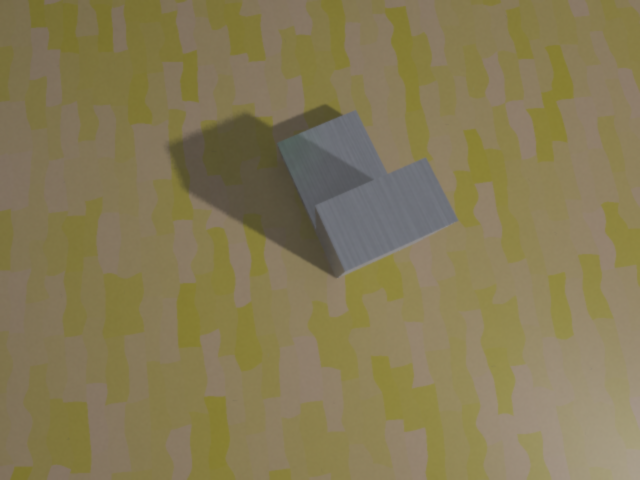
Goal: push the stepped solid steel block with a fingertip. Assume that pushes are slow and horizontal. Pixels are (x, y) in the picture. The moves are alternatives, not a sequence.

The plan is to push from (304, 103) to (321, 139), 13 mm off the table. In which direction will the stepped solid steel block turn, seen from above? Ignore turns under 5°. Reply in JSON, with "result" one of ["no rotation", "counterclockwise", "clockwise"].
{"result": "no rotation"}

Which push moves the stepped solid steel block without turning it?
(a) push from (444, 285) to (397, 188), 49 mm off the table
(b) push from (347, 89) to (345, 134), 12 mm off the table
(b)

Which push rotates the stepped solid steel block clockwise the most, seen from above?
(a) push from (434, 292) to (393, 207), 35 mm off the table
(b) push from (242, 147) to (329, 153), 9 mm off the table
(b)
